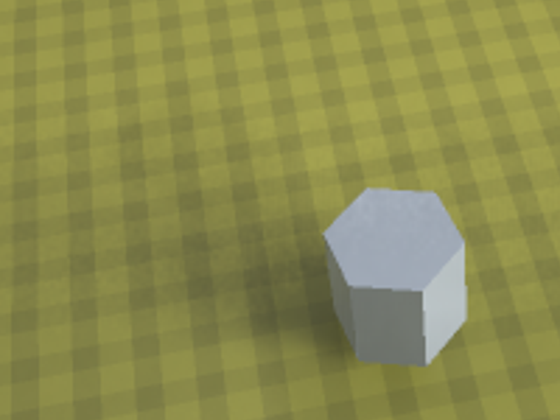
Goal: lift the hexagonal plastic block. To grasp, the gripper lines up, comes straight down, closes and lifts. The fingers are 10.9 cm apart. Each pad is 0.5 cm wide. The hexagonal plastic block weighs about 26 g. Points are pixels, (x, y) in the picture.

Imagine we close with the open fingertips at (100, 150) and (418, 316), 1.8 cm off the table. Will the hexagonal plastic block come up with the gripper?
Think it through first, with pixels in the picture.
Way in: a finger hits the hexagonal plastic block at (421, 273).
Answer: No.
